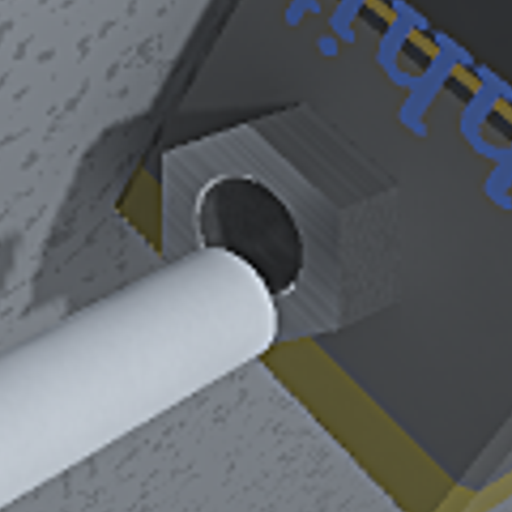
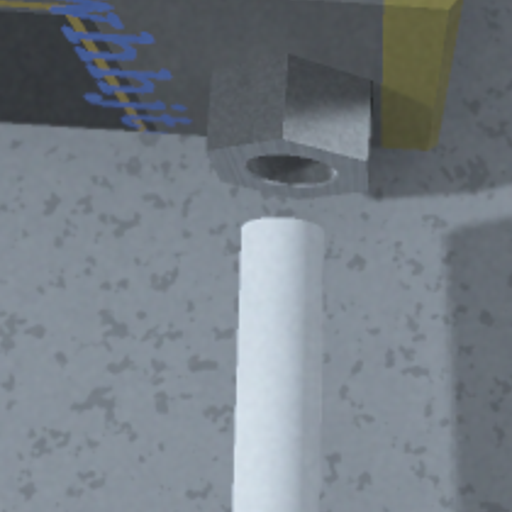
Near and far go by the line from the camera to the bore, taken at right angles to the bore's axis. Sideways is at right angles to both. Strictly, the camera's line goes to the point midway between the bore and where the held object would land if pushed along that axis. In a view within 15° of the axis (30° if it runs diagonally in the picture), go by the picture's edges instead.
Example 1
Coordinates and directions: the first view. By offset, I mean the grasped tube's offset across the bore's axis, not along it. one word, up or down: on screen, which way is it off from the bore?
down
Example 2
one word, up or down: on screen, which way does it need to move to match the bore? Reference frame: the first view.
up
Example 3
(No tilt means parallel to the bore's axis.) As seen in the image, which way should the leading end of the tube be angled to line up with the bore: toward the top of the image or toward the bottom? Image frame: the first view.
bottom
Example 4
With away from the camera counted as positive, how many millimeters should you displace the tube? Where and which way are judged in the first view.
2 mm
